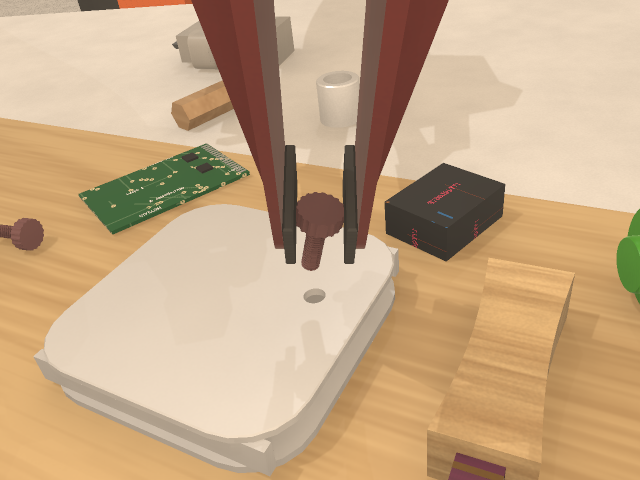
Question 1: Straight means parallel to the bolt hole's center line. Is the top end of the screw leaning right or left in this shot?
Right.

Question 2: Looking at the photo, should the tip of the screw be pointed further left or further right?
It should be pointed further right.

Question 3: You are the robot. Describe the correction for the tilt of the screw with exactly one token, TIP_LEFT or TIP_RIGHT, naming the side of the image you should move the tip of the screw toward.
TIP_RIGHT

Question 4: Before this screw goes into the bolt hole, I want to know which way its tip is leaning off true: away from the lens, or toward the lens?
Away from the lens

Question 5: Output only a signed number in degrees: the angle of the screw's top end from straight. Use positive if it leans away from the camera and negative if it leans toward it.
-11

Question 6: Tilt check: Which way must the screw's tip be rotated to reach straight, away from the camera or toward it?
The tip must be rotated 11° toward the camera.

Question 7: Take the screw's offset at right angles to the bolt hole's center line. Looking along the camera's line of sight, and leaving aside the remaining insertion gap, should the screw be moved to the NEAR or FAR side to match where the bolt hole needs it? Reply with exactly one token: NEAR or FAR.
FAR
